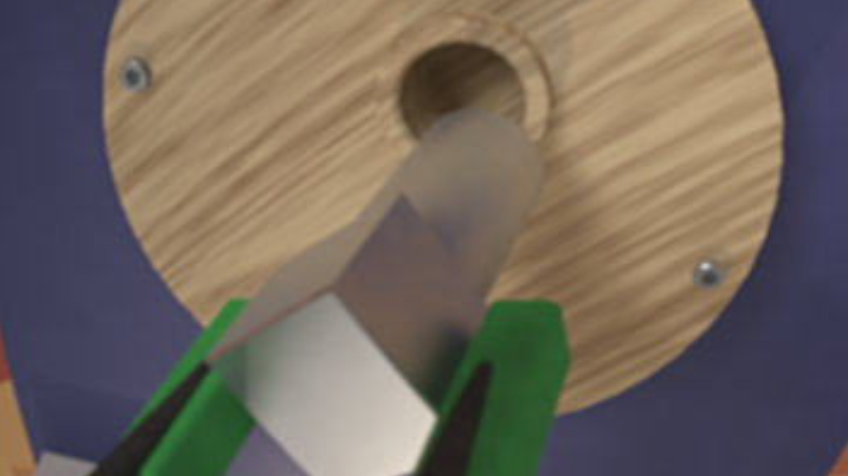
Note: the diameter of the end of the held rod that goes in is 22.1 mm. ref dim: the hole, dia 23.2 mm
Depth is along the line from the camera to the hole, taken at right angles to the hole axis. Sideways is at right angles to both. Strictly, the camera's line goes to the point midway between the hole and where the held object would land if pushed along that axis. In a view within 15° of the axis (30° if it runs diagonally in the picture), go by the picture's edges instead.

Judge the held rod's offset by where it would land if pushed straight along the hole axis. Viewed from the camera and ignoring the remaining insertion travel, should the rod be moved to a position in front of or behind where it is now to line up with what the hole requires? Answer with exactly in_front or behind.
in_front

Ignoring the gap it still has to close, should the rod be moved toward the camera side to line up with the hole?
Yes

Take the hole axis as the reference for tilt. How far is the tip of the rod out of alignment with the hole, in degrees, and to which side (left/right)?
11 degrees, right

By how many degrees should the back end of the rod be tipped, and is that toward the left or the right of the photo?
11°, toward the right.
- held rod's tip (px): (480, 169)
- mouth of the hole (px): (461, 105)
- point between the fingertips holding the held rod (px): (388, 330)
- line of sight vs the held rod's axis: 33°
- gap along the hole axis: 1.19 cm
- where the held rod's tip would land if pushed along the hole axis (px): (489, 135)
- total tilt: 11°
